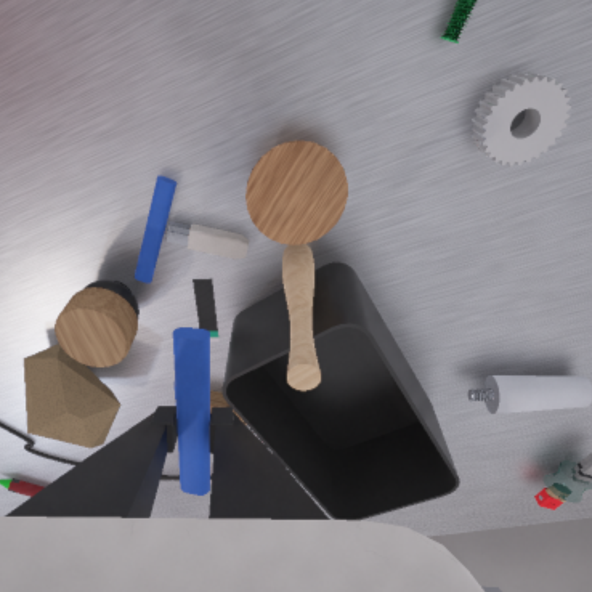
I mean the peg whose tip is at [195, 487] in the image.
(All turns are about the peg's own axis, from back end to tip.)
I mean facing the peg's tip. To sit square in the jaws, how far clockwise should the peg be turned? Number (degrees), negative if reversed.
13

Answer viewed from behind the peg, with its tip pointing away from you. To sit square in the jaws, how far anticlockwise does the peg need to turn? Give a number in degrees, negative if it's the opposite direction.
13
